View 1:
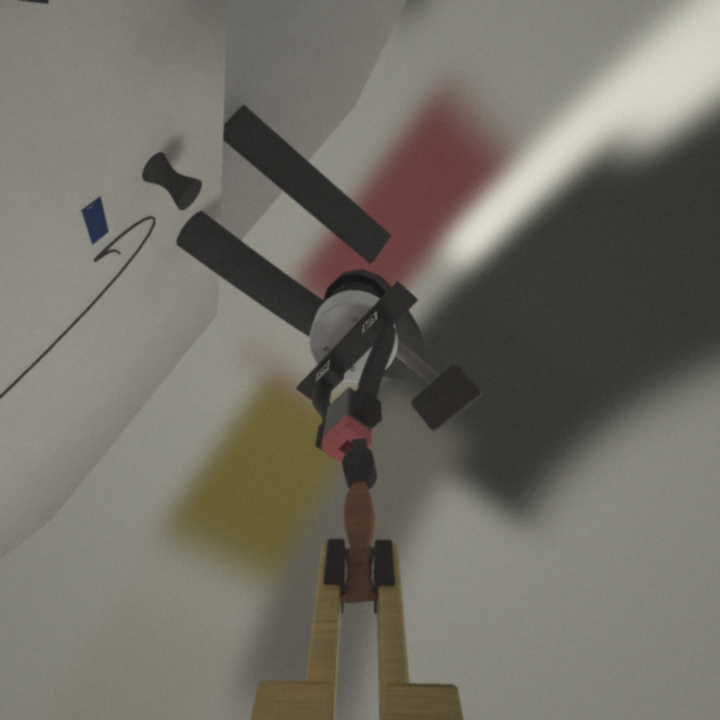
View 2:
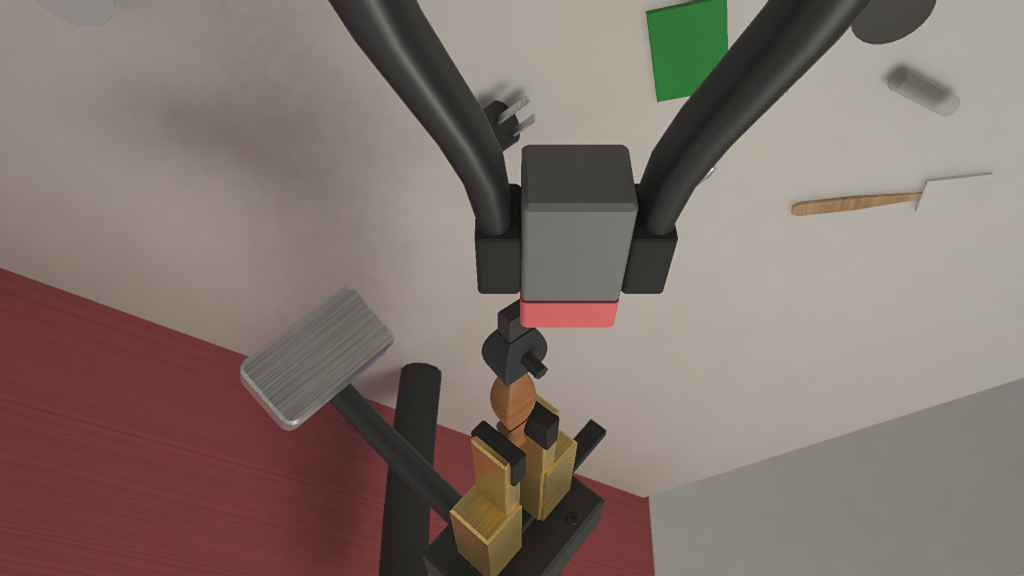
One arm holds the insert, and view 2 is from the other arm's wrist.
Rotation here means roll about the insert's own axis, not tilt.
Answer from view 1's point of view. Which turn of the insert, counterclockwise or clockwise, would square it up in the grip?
Clockwise
